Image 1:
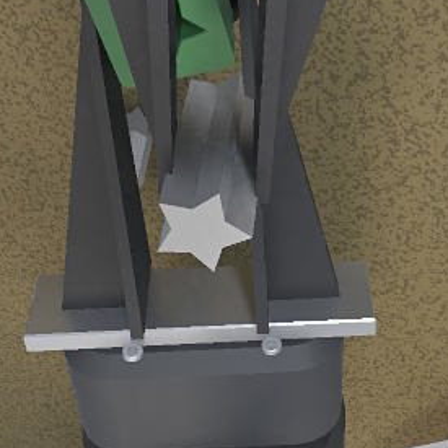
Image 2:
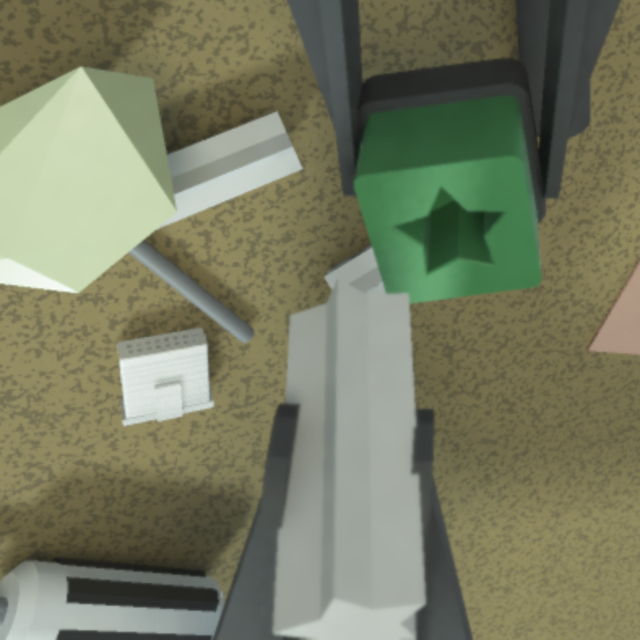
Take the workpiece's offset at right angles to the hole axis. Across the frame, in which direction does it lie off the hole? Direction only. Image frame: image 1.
right
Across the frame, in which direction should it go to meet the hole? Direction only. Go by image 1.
left
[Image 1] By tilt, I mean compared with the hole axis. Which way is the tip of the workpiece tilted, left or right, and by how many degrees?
Right, 6.8 degrees
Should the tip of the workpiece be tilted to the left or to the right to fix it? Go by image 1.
The tip should be tilted to the left.
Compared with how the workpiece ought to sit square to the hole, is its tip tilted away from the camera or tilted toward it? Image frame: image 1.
Away from the camera
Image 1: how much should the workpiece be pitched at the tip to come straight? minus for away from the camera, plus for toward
+9.3°
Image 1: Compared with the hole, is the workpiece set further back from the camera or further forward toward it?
Further back
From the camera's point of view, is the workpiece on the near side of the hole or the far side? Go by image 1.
The far side.
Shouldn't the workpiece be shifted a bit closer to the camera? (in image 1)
Yes
